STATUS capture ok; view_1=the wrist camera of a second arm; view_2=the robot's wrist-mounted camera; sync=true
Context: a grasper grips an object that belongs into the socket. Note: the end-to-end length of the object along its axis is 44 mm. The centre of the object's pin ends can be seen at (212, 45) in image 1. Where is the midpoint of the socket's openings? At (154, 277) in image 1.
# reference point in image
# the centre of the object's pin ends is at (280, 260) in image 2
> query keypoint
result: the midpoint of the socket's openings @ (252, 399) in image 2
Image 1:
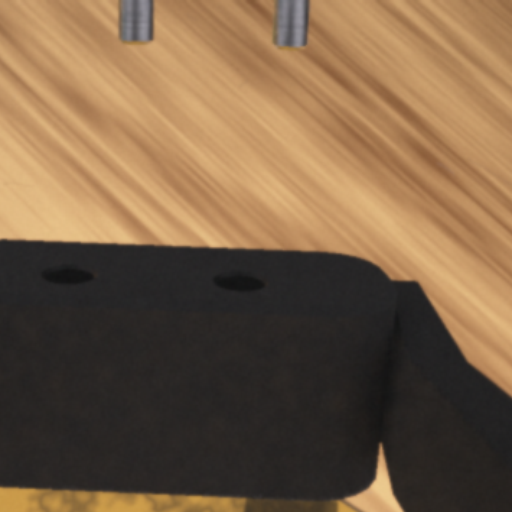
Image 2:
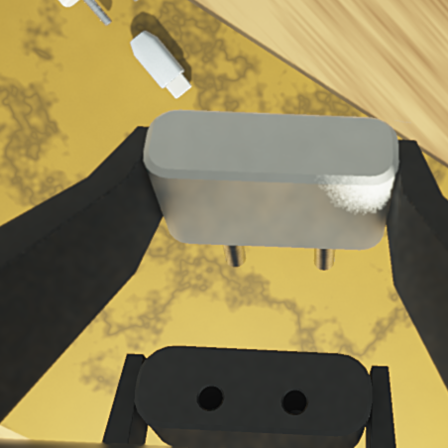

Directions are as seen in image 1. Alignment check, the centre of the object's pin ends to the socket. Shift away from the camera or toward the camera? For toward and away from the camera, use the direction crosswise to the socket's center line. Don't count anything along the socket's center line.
toward
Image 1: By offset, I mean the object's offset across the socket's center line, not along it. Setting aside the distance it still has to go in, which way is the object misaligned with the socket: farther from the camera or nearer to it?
Farther
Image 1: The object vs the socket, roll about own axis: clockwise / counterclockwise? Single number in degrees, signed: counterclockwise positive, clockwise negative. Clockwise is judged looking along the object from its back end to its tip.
1
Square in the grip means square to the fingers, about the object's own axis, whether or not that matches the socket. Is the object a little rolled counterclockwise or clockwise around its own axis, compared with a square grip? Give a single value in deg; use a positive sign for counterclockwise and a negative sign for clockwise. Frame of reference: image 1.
1
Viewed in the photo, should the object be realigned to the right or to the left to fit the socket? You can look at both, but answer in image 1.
Left
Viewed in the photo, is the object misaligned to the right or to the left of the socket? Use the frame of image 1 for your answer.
Right
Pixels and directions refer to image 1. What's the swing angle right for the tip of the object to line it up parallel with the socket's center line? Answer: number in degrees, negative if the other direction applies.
0
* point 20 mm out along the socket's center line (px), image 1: (155, 94)
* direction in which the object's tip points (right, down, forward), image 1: [-0.03, 0.91, 0.42]
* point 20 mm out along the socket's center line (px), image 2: (246, 373)
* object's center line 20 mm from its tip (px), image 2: (276, 215)
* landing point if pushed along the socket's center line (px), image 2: (282, 299)
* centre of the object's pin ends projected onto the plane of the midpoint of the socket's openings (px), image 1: (208, 213)
